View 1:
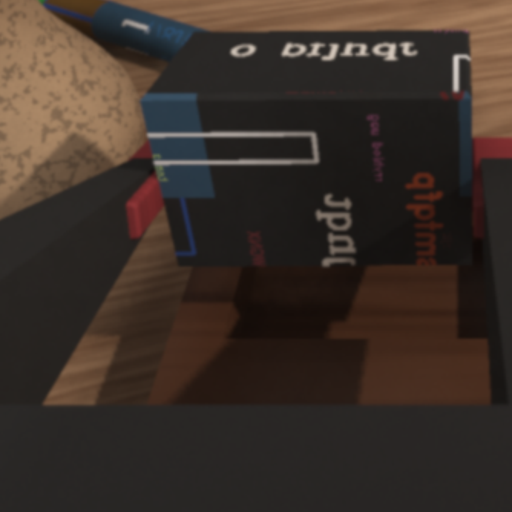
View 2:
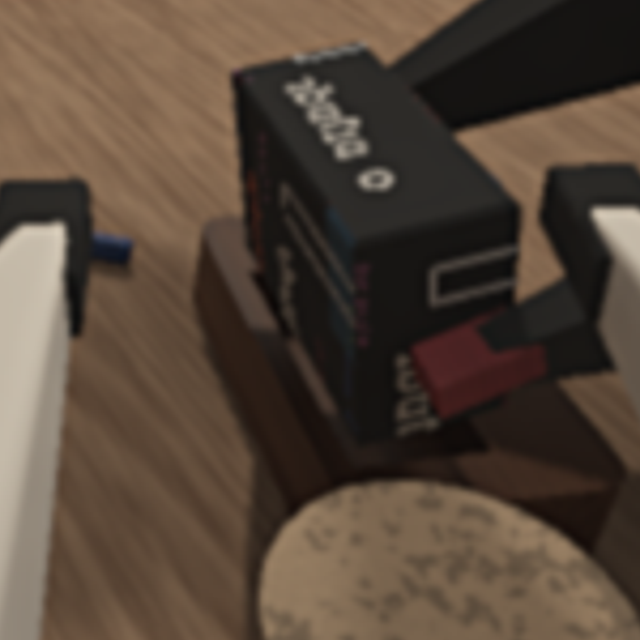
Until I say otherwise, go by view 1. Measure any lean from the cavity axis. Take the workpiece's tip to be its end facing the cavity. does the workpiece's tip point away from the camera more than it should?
no

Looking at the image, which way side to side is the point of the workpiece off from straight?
Left

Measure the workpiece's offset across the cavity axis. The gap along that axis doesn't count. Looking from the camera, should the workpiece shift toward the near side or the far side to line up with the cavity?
Near side

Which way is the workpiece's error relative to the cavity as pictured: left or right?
Left

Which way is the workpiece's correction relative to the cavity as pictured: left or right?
Right

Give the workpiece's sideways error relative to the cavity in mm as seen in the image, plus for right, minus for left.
-5.8 mm
